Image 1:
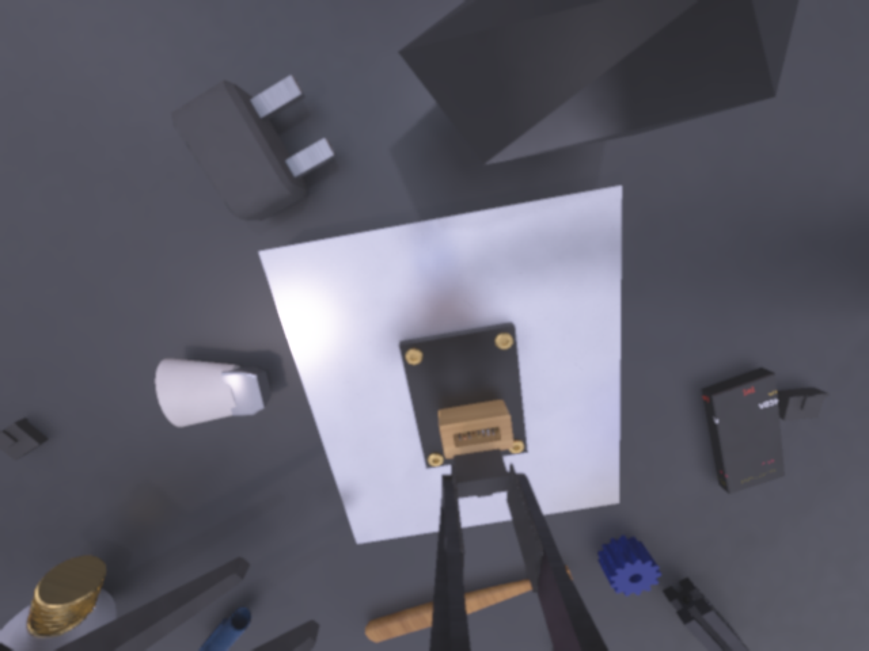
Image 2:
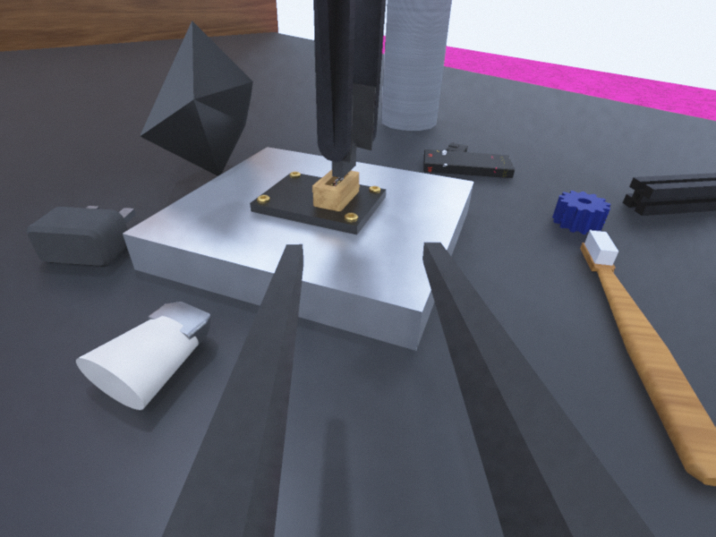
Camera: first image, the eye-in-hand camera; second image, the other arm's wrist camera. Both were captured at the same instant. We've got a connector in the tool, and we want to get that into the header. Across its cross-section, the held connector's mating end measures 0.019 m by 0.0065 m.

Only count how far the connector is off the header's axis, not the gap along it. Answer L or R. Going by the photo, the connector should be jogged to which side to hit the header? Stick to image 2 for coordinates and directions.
L

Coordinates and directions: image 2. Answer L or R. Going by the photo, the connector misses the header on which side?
R

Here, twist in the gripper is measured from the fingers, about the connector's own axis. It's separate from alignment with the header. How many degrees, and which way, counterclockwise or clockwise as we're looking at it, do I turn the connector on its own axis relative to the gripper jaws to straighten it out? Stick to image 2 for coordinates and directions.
9 degrees clockwise

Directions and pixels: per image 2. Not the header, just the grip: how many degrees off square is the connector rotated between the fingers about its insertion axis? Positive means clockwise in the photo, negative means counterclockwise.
-9°

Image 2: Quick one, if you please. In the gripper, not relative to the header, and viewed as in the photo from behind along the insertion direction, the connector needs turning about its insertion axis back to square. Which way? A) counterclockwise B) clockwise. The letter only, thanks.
B

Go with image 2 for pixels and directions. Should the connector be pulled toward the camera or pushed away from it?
pushed

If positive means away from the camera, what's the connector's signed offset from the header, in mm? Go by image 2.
-3 mm
